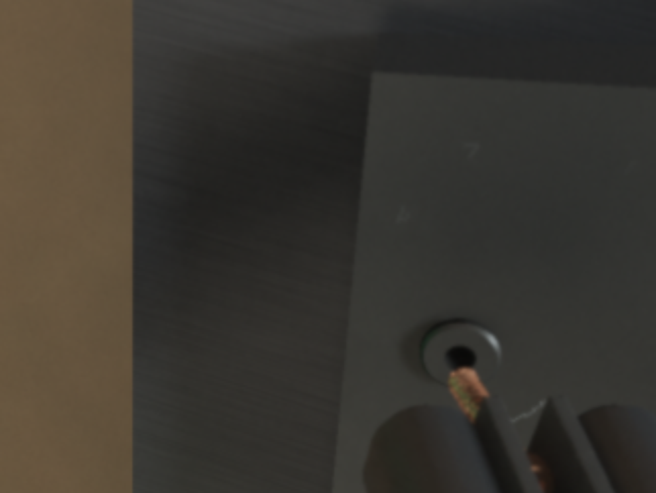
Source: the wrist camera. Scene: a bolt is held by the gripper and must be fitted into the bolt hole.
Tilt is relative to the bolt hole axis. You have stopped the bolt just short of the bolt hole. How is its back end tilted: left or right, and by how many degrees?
Right, 18°

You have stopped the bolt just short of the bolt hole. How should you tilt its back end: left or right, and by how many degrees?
Left, 18°

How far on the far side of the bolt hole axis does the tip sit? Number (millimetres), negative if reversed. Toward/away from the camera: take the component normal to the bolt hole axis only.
-2.5

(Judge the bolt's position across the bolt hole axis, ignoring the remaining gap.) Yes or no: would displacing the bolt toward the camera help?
No

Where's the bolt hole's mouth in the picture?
(460, 358)

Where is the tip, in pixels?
(462, 380)

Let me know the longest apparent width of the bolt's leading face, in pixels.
30 px

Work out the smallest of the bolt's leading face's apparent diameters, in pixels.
24 px

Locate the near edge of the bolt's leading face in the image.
(462, 367)

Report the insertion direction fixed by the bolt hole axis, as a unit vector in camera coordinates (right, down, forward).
[0.31, -0.45, 0.84]

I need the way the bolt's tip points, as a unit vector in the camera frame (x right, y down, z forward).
[0.00, -0.44, 0.90]

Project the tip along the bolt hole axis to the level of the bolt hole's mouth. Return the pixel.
(461, 338)
